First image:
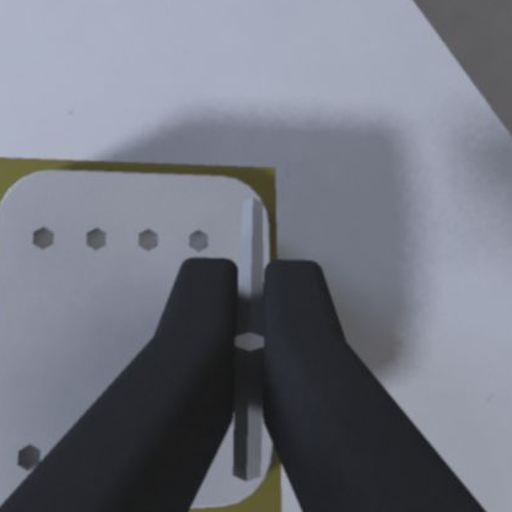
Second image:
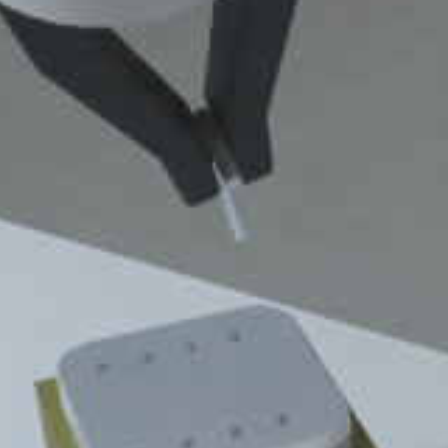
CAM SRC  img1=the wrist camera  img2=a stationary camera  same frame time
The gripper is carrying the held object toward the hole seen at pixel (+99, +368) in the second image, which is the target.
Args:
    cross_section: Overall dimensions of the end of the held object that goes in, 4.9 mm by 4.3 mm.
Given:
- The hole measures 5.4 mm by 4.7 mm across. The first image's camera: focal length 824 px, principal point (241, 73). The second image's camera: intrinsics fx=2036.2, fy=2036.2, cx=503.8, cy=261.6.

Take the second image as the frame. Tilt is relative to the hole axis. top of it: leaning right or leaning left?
left

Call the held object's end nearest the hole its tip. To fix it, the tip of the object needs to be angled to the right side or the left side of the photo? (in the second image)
It needs to be angled to the left side.

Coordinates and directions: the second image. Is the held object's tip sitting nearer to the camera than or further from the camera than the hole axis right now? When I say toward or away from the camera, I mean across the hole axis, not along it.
further

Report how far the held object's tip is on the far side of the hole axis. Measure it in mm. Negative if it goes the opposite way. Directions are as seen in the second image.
11.2

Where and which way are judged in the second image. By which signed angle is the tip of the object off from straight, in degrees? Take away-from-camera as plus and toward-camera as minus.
+33.2°
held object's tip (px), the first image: (252, 207)
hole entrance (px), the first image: (43, 238)
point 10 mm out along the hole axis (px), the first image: (43, 233)
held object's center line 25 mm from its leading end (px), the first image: (251, 260)
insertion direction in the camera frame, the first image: [-0.22, 0.29, 0.93]
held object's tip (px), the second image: (242, 233)
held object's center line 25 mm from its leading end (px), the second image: (226, 186)
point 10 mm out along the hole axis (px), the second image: (94, 336)
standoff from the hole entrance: 28.2 mm
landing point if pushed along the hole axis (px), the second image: (253, 325)
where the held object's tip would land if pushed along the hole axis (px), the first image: (226, 223)

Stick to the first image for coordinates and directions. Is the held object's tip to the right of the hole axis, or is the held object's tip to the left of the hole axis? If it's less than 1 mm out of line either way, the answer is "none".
right

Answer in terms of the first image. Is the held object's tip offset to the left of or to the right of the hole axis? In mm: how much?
43.4 mm right

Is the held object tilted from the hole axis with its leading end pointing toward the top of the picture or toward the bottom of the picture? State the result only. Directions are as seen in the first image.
up

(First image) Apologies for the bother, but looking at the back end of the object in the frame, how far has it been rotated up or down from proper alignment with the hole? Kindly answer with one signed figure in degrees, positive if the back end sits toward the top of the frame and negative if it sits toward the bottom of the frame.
-31.1°
